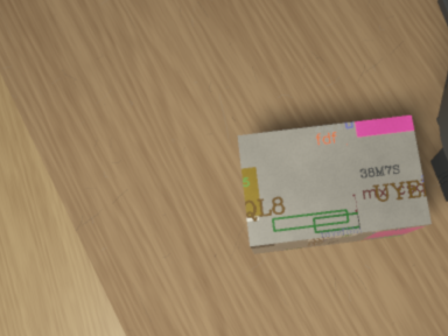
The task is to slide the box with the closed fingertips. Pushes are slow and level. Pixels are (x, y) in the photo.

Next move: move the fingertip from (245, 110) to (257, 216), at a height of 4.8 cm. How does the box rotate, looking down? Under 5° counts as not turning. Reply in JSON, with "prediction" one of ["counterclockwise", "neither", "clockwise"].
{"prediction": "counterclockwise"}
